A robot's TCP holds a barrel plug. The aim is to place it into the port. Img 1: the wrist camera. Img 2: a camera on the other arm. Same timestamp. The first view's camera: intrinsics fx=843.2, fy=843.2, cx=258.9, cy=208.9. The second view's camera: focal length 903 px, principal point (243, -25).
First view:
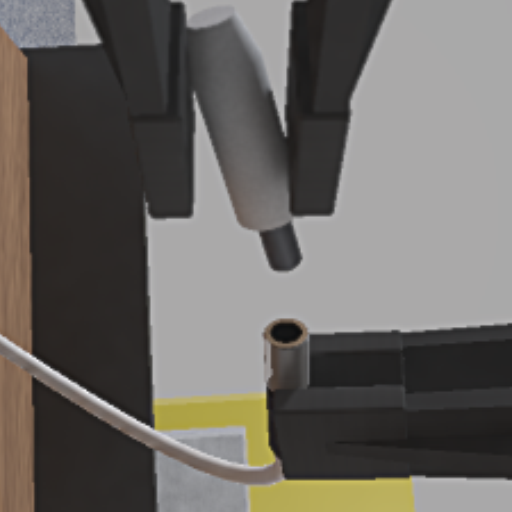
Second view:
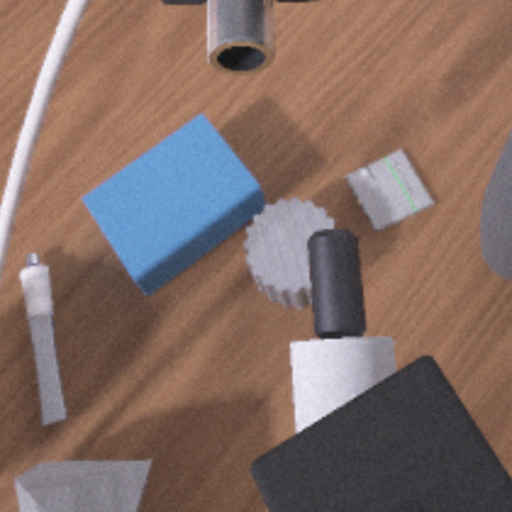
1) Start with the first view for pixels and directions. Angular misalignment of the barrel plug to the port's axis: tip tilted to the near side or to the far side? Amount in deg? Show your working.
If it were straight, the barrel plug would be seen about 53° from end-on
It's seen about 53° from end-on
Its back end leans 53 - 53 = 0°
Answer: 0 degrees

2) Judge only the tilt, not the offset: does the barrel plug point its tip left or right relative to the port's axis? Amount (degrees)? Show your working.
Tip at (286, 264)
30 mm back along its center line: (236, 102)
If it were straight, that would be at (282, 94)
The difference has a component of 45.4 px left
At about 7.06 px/mm, that's 45.4 / 7.06 = 6.4 mm
Its back end leans asin(6.4 / 30) = 12° that way, so its tip points right
Answer: 12 degrees right

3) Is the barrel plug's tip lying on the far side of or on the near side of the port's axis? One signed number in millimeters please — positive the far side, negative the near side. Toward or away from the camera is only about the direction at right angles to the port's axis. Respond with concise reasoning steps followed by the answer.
The first view: tip at (286, 264), port at (286, 332)
The second view: tip at (331, 231), port at (241, 58)
Let g be the gap along the axis, d the offset away from the first view's camera, and s the offset to the right in the first view
s ≈ 0.4 mm
In the first view it looks 10.8 mm out along the axis: 0.75 g + 0.66 d = 10.8
In the second view it looks 9.6 mm across the axis (right is positive): -0.99 d - 0.1 s = 9.6
Solving: g = 23.0 mm, d = -9.7 mm
Answer: -9.7

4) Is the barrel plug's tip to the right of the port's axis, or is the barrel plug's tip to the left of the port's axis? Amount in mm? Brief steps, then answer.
Tip at (286, 264), port at (286, 332)
Gap along the axis ≈ 23.0 mm
Pushed straight in, it lands at (289, 369)
Its miss has a component of 2.5 px right
Scale that way ≈ 5.54 px/mm
Offset = 2.5 / 5.54 = 0.5 mm
Answer: 0.5 mm right

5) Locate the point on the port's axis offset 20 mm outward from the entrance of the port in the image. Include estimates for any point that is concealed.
(283, 244)

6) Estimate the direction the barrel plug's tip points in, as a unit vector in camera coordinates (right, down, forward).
[0.25, 0.80, 0.54]

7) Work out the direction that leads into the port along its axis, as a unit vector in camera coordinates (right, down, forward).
[0.04, 0.84, 0.54]

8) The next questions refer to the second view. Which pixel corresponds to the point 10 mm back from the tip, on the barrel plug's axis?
(340, 330)

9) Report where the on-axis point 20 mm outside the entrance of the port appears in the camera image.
(242, 211)

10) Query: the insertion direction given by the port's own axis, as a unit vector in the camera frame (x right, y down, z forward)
[-0.01, -0.80, 0.60]

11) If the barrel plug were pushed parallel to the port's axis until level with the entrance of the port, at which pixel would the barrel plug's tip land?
(319, 51)

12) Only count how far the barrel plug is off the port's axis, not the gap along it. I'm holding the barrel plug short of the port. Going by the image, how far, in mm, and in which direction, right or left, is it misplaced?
9.7 mm, right
